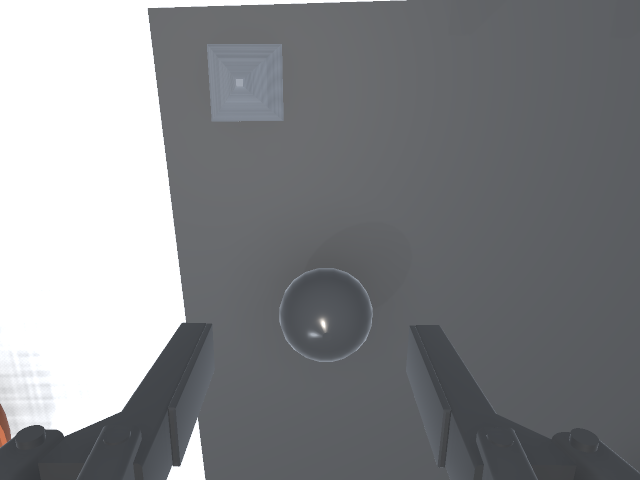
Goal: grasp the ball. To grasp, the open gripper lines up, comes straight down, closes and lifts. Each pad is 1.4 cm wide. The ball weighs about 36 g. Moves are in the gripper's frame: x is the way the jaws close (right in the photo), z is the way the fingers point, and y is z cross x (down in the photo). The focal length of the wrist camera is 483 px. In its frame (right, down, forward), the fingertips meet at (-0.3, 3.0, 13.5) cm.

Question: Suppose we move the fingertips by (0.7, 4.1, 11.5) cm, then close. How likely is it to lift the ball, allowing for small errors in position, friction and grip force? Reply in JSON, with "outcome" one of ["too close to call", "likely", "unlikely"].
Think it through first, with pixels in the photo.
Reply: Open fingertips: (273, 305) and (375, 306)
Their height above the table: 1.9 cm
Way in: clear.
The fingers overlap it by 3.0 cm from their tips.
Width at the pads: 4.7 cm
Once gripped, the pads press on it head-on.
Weight: about 36 g
Center of mass: (325, 314), 0.2 cm horizontally from the middle of where it's gripped
The pads can hold that.
Answer: {"outcome": "likely"}

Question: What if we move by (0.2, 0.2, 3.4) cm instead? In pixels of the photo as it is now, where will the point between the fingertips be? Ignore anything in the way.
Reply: (318, 302)

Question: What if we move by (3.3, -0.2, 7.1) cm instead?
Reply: (390, 257)
